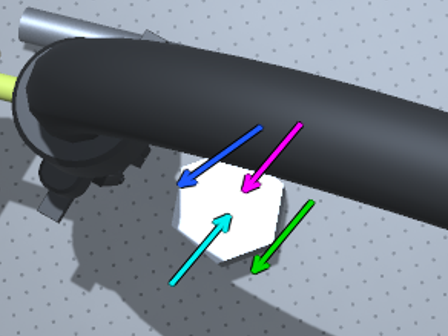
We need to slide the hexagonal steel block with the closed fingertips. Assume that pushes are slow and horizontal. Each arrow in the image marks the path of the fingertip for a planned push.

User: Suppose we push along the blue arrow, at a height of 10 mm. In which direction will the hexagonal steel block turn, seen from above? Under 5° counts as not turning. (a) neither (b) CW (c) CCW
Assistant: c
